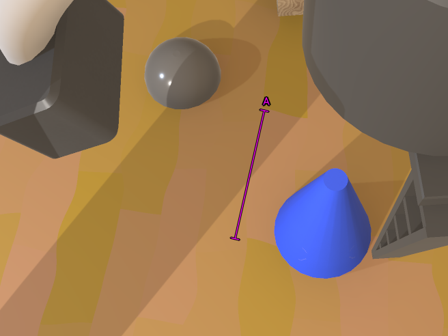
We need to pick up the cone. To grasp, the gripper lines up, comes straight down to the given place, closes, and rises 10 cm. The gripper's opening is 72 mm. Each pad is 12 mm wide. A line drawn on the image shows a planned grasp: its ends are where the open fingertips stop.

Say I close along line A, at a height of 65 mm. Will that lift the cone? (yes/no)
no
